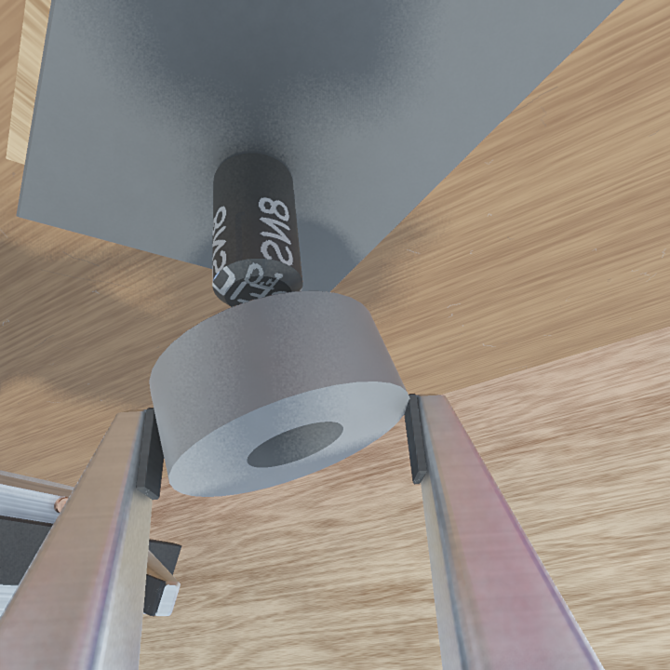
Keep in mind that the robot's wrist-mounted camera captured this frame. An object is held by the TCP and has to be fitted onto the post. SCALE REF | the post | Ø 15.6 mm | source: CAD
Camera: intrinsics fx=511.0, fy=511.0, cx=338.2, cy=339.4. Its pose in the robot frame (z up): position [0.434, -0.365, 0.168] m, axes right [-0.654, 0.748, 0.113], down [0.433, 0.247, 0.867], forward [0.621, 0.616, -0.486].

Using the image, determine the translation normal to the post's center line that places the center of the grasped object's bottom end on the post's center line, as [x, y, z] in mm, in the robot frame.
[-9.9, -8.3, 0.0]

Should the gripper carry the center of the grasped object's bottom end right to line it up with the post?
no

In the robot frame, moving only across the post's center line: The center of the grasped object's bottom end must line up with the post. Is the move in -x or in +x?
-x

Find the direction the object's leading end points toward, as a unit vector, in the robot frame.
[0.15, -0.18, -0.97]

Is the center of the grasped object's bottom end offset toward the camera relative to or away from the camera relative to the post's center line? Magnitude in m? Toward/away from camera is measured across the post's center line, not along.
away, 0.0128 m

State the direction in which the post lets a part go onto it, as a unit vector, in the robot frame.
[0.00, 0.00, -1.00]

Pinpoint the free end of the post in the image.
(258, 296)

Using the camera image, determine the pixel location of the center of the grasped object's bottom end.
(267, 361)

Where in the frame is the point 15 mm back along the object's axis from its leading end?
(292, 433)

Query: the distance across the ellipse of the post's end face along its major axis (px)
67 px

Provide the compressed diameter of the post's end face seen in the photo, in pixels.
38 px

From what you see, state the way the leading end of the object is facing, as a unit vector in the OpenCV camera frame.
[-0.35, -0.82, 0.45]

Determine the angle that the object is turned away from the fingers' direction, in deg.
17 deg

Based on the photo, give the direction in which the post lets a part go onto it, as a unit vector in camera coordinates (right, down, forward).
[-0.11, -0.87, 0.49]

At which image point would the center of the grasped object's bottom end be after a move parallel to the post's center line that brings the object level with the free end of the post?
(266, 333)
